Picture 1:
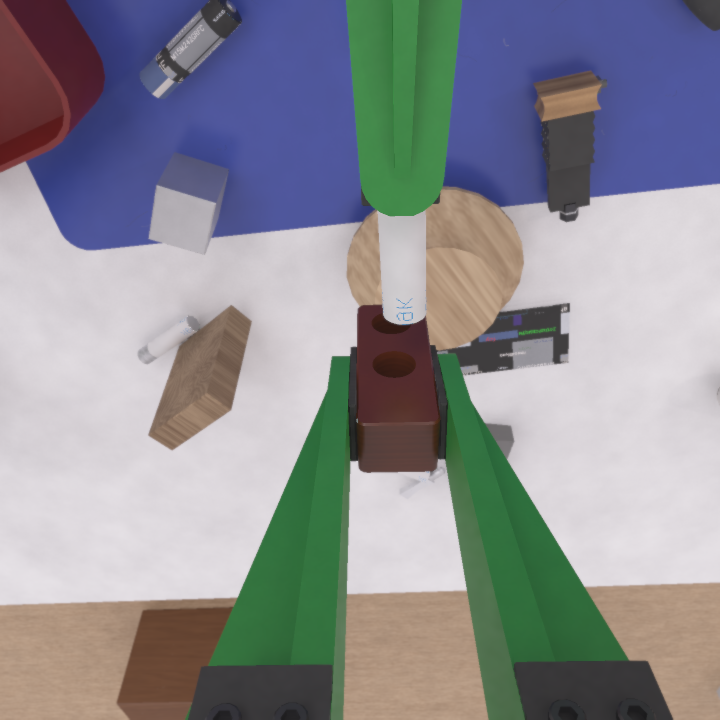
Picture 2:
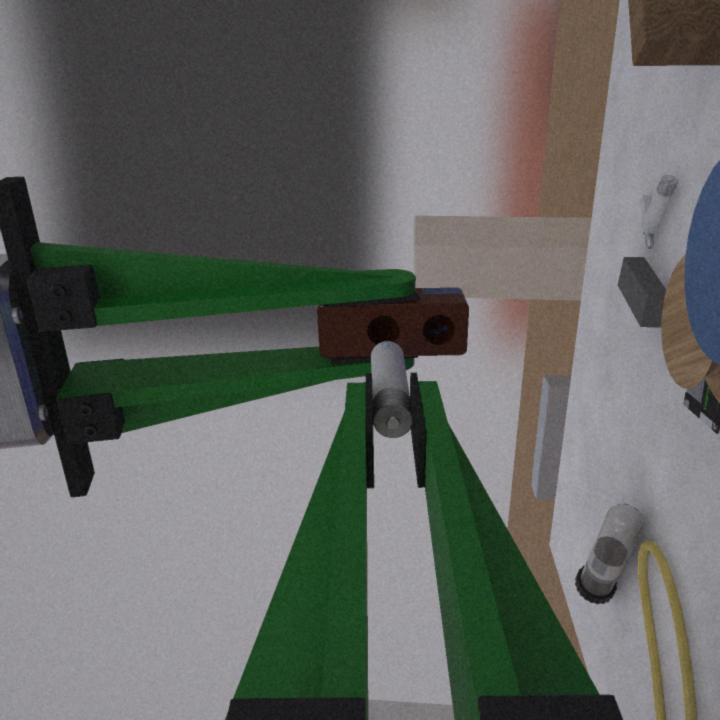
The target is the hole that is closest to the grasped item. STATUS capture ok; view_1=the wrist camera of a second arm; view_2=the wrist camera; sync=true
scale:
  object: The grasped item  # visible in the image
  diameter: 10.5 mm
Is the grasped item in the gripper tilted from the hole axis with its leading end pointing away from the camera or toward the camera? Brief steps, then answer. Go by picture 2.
Leading end at (387, 356)
30 mm back along its center line: (391, 397)
If it were straight, that would be at (390, 401)
The difference has a component of 3.4 px toward the camera
At about 3.12 px/mm, that's 3.4 / 3.12 = 1.1 mm
Its tail end leans asin(1.1 / 30) = 2° that way, so its leading end points away from the camera
=> away

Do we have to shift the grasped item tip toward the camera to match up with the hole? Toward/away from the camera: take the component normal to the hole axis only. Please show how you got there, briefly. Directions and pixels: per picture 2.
Picture 2: leading end at (387, 356), hole at (383, 331)
Picture 1: leading end at (404, 313), hole at (394, 364)
Let g be the gap along the axis, d the offset away from picture 2's camera, and s the offset to the right in picture 2
s ≈ 0.7 mm
In picture 2 it looks 8.1 mm out along the axis: 0.39 g + 0.92 d = 8.1
In picture 1 it looks 12.2 mm out along the axis: 0.79 g + 0.06 d + 0.61 s = 12.2
Solving: g = 14.7 mm, d = 2.6 mm
=> yes
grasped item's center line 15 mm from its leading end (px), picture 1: (403, 258)
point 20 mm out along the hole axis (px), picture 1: (394, 297)
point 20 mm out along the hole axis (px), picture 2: (385, 355)
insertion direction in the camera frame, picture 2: [0.01, -0.43, 0.90]
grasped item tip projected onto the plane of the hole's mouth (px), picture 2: (385, 337)
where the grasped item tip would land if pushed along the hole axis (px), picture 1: (404, 361)

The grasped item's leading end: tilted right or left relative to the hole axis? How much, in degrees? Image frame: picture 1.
2 degrees right

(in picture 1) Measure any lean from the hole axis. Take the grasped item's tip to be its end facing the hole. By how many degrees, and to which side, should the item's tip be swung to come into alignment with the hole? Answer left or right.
2 degrees, left
